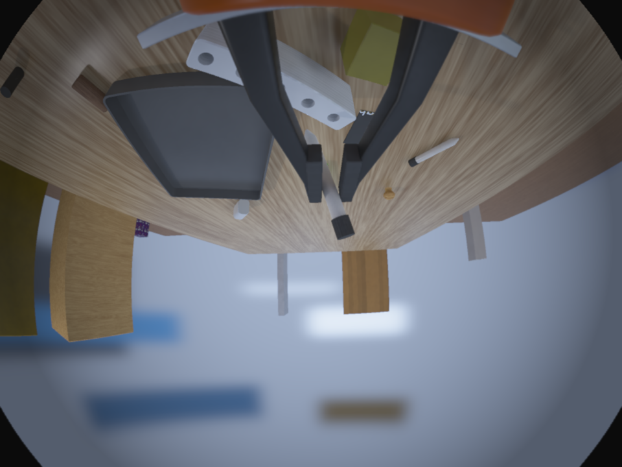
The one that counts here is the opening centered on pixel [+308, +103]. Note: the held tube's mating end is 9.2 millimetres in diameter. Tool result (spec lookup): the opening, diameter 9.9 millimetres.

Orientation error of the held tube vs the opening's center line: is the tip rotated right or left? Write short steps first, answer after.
Tip at [306, 130]
50 mm back along its center line: [329, 189]
If it were straight, that would be at [307, 192]
The difference has a component of 21.6 px right
At about 1.56 px/mm, that's 21.6 / 1.56 = 13.8 mm
Its rear end leans asin(13.8 / 50) = 16° that way, so its tip points left
Answer: Left
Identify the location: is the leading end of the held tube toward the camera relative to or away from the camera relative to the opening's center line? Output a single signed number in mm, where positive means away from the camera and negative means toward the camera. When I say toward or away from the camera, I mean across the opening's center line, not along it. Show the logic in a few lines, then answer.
Tip at [306, 130], opening at [308, 103]
Gap along the axis ≈ 13.4 mm
Pushed straight in, it lands at [306, 117]
Its miss has a component of 13.7 px away from the camera
Scale that way ≈ 0.89 px/mm
Offset = 13.7 / 0.89 = 15.4 mm
Answer: 15.4
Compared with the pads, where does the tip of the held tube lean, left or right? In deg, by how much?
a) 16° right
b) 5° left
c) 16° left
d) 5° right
c
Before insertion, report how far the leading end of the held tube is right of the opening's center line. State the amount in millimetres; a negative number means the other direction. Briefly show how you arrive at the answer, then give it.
Tip at [306, 130], opening at [308, 103]
Gap along the axis ≈ 13.4 mm
Pushed straight in, it lands at [306, 117]
Its miss has a component of 1.8 px left
Scale that way ≈ 1.37 px/mm
Offset = 1.8 / 1.37 = 1.3 mm
Answer: -1.3
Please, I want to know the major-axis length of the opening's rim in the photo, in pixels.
14 px
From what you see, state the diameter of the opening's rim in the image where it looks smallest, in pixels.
9 px
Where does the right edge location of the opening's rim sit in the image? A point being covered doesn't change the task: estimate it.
[315, 103]
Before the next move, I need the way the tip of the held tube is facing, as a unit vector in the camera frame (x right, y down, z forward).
[-0.30, -0.93, 0.19]
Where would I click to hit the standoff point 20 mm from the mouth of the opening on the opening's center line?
[308, 123]
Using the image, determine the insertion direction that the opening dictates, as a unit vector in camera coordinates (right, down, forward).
[-0.02, -0.98, 0.20]
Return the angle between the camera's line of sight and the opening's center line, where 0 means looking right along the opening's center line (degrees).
45°
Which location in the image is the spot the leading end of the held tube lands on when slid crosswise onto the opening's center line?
[308, 116]
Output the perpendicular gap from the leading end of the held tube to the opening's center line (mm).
15.4 mm
